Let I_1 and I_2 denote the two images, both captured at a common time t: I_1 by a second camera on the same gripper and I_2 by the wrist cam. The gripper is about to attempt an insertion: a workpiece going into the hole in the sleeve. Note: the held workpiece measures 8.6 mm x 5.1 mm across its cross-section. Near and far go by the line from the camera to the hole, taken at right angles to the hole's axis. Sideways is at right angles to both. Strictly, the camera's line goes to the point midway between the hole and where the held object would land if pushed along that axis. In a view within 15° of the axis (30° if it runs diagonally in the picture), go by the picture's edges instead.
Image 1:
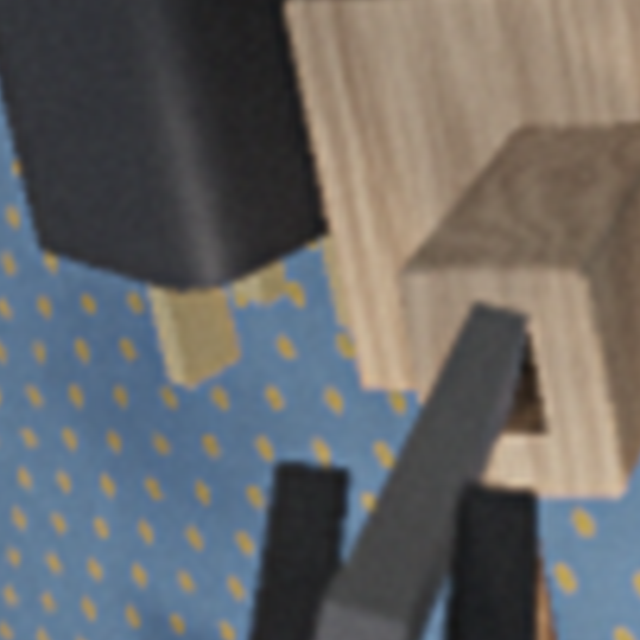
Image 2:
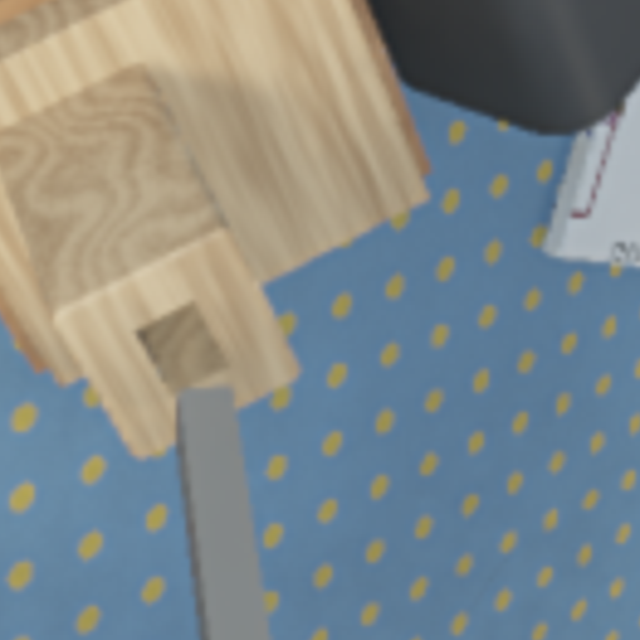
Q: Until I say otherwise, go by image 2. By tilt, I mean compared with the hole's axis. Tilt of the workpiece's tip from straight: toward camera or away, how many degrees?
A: Toward, 11.4°
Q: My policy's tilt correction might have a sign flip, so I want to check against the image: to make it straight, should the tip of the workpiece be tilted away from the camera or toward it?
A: The tip should be tilted away from the camera.
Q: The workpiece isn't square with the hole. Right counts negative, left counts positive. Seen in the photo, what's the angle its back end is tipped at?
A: 13.3°
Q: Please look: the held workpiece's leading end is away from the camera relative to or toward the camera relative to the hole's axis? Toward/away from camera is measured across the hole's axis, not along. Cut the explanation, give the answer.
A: Away
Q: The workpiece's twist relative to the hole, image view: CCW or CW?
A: CW
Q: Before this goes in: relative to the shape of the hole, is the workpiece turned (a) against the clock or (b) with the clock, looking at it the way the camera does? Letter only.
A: b
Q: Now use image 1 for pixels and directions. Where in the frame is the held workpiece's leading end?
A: (492, 355)
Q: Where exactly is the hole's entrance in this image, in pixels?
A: (507, 383)
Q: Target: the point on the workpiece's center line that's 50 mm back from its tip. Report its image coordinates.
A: (385, 602)
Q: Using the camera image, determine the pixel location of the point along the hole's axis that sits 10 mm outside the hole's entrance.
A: (467, 444)
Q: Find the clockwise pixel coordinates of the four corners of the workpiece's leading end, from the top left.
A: (474, 299), (531, 314), (510, 411), (453, 395)
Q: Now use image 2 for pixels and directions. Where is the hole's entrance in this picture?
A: (182, 349)
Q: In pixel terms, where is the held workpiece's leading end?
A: (203, 413)
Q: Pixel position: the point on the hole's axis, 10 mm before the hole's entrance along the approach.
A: (212, 417)
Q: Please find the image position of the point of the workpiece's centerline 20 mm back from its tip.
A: (229, 606)
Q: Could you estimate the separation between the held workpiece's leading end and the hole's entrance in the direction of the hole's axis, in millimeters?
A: 4 mm
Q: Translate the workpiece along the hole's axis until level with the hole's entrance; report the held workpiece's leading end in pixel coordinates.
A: (191, 386)
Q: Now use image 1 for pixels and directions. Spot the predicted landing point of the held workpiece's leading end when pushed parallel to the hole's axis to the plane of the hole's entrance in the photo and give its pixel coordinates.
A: (507, 332)
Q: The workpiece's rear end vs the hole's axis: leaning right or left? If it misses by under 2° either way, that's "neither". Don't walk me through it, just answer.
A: Right
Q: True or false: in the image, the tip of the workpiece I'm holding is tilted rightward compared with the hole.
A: False
